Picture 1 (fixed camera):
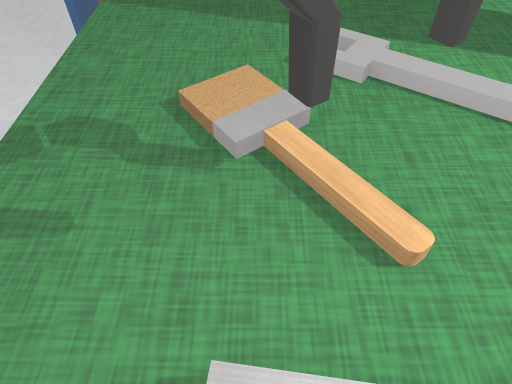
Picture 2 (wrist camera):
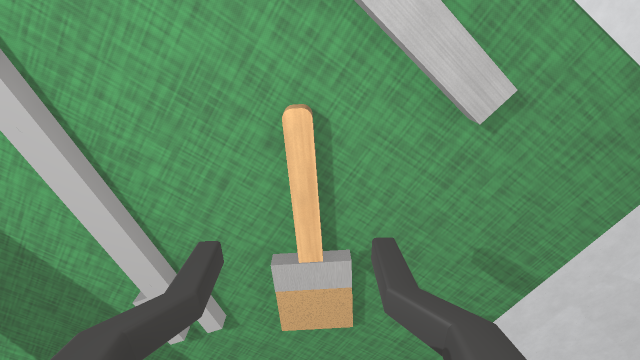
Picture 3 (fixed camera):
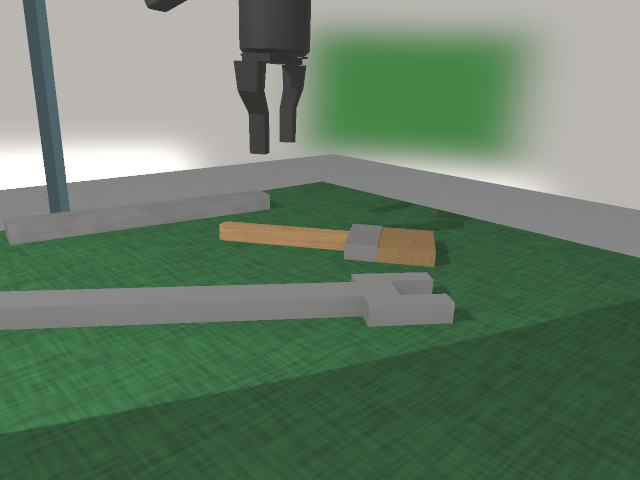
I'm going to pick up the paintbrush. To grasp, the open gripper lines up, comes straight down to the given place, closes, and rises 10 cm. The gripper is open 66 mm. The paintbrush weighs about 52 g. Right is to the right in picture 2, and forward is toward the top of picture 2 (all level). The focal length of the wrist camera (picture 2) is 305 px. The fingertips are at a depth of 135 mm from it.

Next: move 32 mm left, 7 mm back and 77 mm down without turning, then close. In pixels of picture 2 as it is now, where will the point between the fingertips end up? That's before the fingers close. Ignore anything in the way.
(257, 188)

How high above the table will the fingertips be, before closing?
4 mm

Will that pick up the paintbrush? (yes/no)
no
